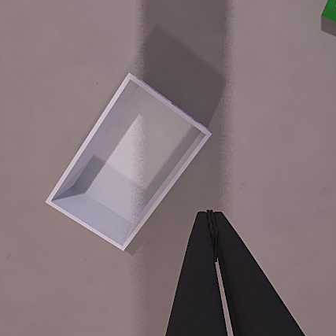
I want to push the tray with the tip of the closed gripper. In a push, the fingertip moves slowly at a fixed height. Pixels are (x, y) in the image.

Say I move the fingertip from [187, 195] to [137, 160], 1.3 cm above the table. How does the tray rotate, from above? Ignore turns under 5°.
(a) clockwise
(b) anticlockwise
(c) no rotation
c
